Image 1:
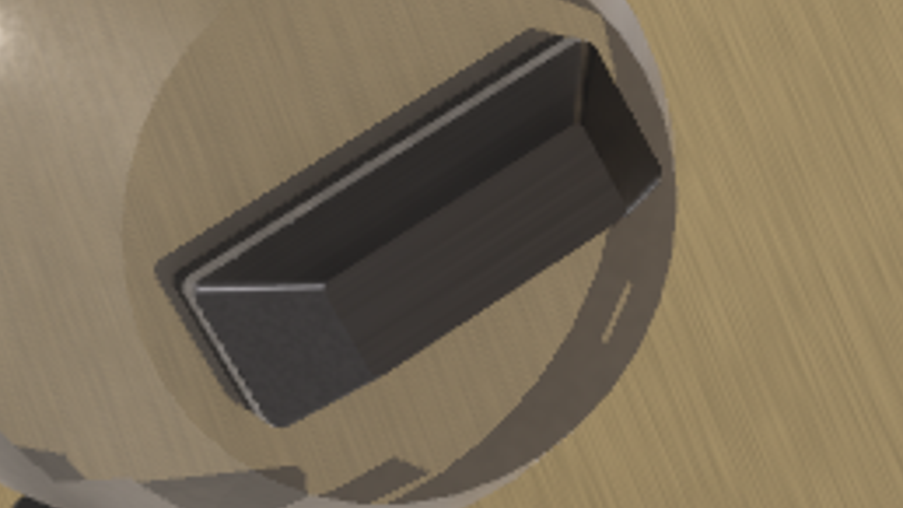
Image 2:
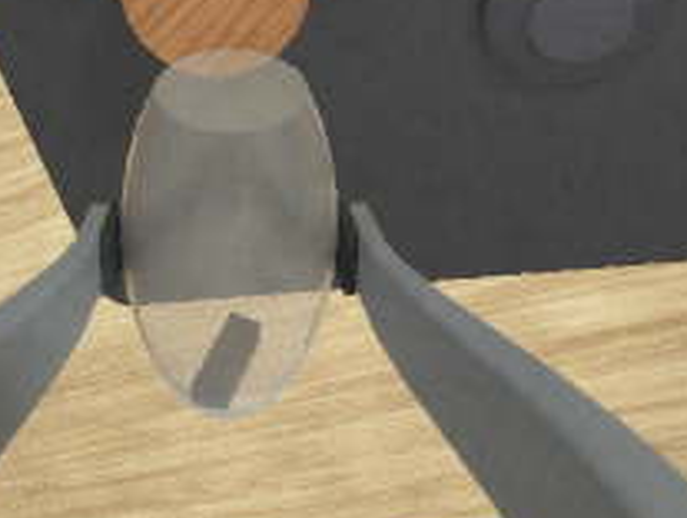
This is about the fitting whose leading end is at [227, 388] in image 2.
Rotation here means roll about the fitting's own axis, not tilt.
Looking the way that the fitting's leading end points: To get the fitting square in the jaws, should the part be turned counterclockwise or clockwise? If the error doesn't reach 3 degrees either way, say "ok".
counterclockwise
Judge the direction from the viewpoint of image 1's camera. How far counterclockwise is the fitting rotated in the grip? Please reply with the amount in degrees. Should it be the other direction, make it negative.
+24
